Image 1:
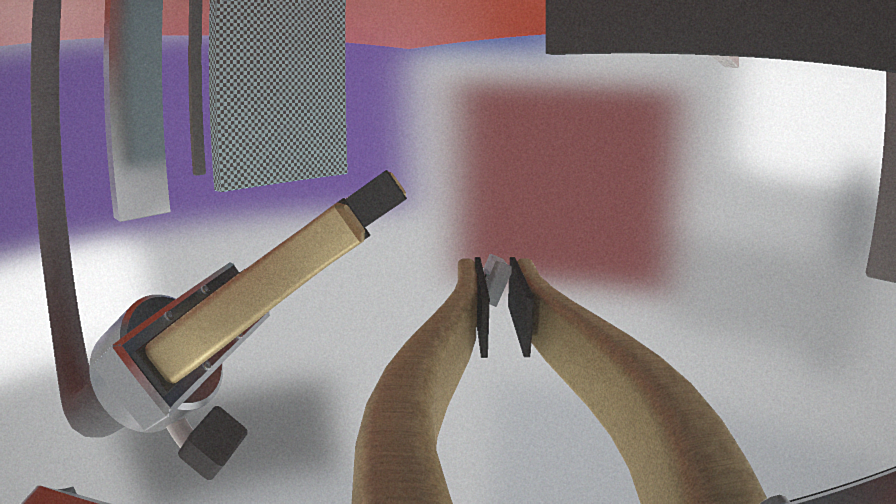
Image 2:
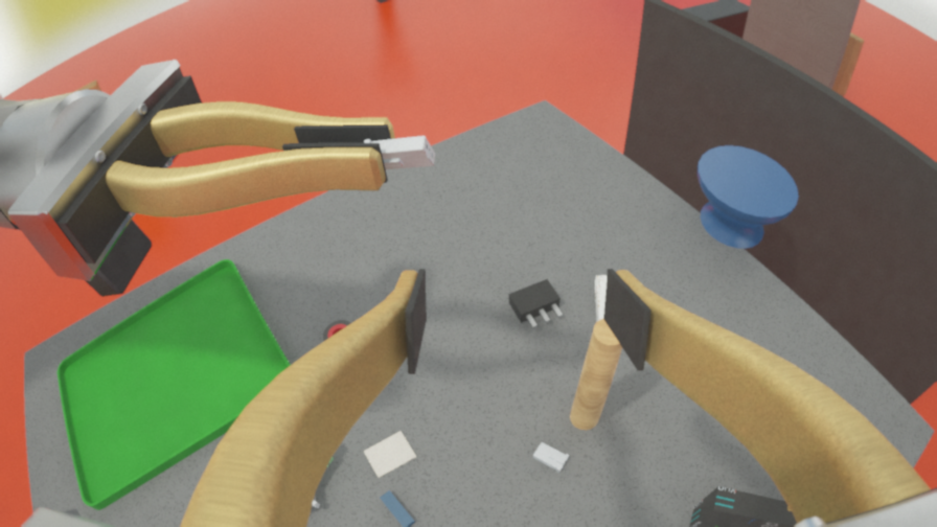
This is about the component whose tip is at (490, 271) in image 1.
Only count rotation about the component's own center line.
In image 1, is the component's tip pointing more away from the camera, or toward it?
away

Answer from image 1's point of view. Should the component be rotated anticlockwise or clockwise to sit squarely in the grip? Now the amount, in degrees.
anticlockwise, 23°

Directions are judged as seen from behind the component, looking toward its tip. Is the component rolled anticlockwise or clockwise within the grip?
clockwise

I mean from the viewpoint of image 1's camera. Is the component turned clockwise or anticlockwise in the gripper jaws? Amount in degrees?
clockwise, 23°

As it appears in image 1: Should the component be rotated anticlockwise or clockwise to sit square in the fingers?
anticlockwise
